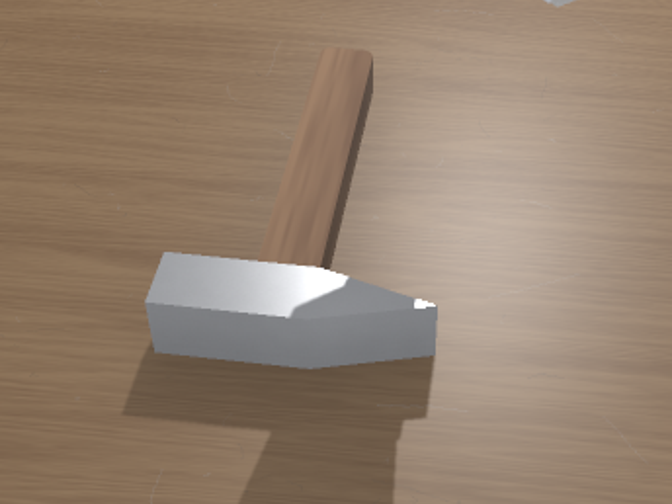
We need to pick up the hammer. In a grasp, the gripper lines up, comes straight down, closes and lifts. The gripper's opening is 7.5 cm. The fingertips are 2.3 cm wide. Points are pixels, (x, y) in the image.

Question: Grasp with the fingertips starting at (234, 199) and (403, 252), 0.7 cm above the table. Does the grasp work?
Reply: Yes.
